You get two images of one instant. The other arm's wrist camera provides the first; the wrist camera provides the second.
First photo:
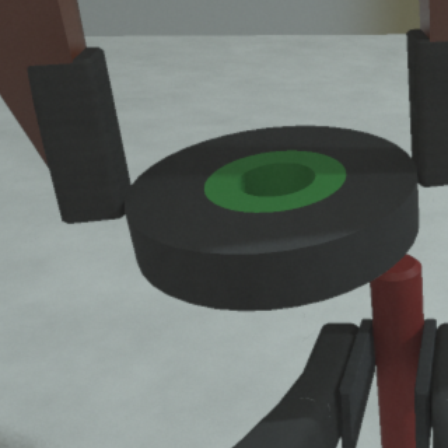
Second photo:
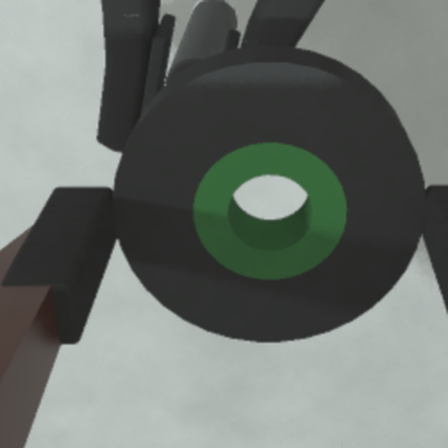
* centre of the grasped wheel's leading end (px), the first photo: [283, 232]
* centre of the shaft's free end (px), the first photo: [395, 262]
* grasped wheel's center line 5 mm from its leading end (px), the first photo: [279, 204]
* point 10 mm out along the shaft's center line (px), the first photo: [392, 212]
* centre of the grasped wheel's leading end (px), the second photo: [270, 184]
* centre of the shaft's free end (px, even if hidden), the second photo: [163, 197]
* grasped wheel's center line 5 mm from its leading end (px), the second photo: [270, 199]
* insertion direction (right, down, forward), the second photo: [-0.03, -0.45, 0.89]
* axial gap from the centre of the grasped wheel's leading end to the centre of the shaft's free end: 12.8 mm
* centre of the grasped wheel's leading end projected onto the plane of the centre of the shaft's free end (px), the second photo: [271, 147]
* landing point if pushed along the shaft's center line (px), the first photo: [292, 303]
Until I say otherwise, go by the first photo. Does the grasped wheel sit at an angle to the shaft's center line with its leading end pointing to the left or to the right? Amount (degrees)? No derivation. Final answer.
0°
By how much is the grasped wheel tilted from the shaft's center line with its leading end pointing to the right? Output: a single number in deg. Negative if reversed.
0
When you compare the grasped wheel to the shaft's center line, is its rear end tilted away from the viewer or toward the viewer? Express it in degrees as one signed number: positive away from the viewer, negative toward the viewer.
-3
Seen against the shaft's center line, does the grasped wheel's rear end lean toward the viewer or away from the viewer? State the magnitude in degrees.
toward, 3°
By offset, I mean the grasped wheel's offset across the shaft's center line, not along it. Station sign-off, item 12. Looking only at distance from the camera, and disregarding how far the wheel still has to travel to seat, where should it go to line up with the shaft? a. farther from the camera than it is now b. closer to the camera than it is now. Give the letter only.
a
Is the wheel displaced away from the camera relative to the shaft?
No
